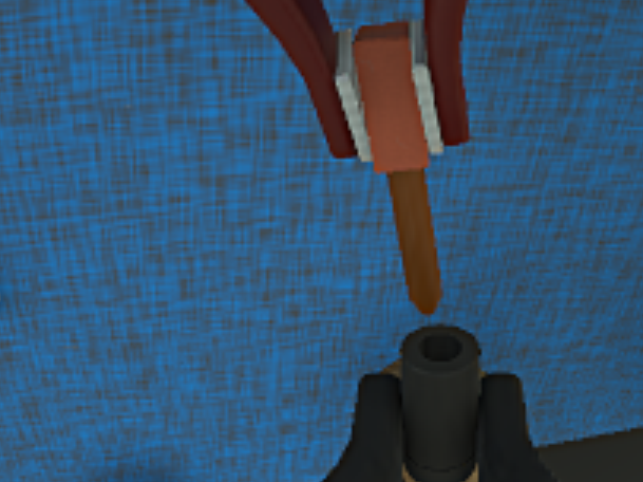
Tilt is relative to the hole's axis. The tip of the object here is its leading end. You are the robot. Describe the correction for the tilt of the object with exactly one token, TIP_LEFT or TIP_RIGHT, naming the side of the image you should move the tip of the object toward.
TIP_LEFT

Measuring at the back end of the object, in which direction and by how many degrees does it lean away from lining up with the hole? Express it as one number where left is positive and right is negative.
+7°

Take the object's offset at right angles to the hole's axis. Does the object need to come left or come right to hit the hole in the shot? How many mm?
Right, 1.8 mm

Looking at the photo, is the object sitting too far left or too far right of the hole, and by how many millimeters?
Too far left, 1.8 mm

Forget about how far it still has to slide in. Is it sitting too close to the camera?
No

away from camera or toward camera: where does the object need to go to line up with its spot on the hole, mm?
toward camera, 9.0 mm

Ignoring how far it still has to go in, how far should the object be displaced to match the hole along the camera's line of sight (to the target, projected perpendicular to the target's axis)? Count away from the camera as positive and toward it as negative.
-9.0 mm
